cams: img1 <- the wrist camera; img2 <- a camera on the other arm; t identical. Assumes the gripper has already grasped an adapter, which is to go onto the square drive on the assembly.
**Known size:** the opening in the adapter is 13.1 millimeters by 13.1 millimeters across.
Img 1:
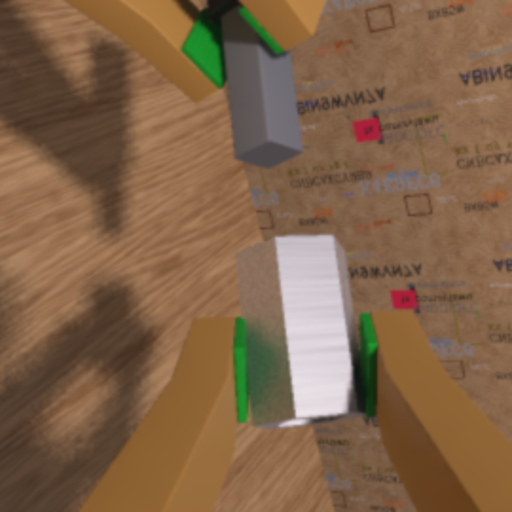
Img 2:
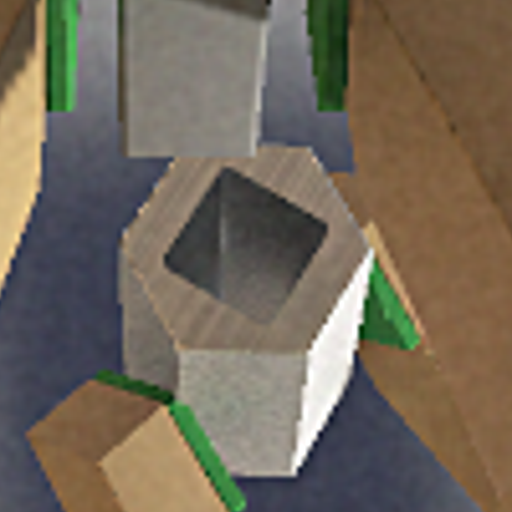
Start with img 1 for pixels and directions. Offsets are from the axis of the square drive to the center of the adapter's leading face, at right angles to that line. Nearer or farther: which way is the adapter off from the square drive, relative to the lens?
Nearer
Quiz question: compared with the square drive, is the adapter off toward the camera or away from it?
Toward it
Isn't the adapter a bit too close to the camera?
Yes
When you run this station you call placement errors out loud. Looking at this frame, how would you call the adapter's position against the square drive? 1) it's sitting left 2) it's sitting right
2
